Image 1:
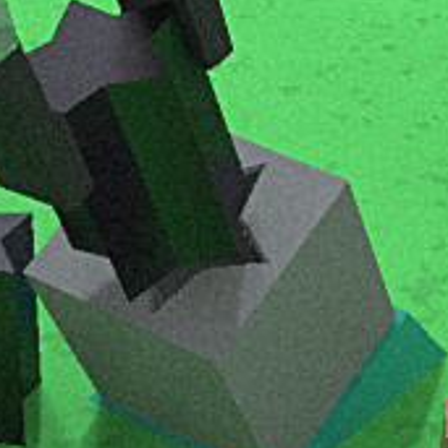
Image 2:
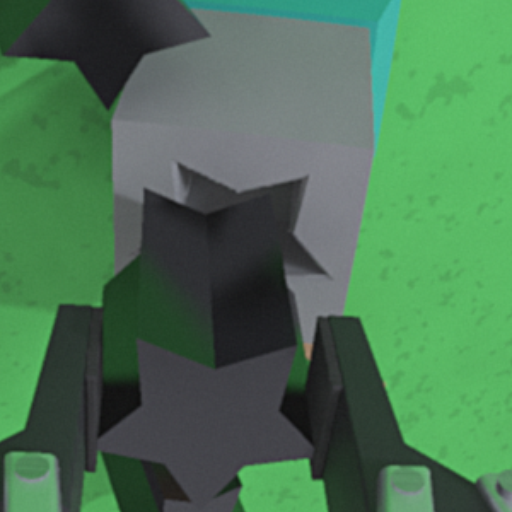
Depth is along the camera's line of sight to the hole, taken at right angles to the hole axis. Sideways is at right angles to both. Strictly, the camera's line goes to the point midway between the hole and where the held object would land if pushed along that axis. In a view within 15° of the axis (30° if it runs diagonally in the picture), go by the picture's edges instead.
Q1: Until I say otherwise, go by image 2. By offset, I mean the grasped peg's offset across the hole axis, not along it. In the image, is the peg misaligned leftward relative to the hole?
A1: Yes

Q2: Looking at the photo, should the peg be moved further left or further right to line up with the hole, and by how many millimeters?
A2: Further right, 5 mm

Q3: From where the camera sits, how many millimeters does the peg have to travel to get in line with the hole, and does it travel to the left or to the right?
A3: 5 mm, to the right

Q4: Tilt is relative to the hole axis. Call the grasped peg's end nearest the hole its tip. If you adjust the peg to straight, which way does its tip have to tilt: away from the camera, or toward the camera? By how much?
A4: Toward the camera, 8.4 degrees

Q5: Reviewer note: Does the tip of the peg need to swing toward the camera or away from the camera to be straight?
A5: The tip needs to swing 8.4° toward the camera.

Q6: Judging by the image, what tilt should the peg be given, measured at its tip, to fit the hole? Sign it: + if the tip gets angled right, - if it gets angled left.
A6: 8.0°

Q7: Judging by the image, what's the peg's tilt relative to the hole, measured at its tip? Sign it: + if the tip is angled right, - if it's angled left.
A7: -8.0°

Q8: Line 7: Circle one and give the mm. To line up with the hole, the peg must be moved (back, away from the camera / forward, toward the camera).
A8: Forward, toward the camera, 2 mm

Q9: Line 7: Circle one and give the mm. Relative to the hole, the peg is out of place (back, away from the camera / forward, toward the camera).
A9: Back, away from the camera, 2 mm
